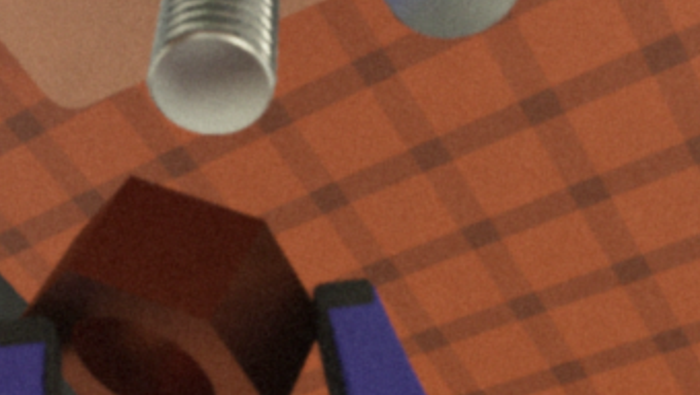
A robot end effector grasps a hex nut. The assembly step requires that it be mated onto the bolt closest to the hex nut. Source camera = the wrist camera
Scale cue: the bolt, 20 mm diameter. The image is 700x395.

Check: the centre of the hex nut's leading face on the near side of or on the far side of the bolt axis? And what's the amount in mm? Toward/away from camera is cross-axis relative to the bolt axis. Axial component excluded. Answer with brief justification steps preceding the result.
Leading end at (198, 273), bolt at (210, 87)
Gap along the axis ≈ 30.7 mm
Pushed straight on, it lands at (214, 131)
Its miss has a component of 43.3 px to the far side
Scale that way ≈ 5.11 px/mm
Offset = 43.3 / 5.11 = 8.5 mm
So: Far side, 8.5 mm
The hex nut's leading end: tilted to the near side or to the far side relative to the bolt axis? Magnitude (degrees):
Near side, 7°
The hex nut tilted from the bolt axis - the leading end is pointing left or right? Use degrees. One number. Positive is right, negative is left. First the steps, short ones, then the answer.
Leading end at (198, 273)
10 mm back along its center line: (166, 328)
If it were straight, that would be at (191, 329)
The difference has a component of 25.3 px left
At about 7.67 px/mm, that's 25.3 / 7.67 = 3.3 mm
Its rear end leans asin(3.3 / 10) = 19° that way, so its leading end points right
So: 19
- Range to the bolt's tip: 16.3 cm
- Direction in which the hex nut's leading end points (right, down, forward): [0.42, -0.69, 0.59]
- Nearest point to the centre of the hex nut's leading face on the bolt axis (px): (193, 228)
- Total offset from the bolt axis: 8.6 mm
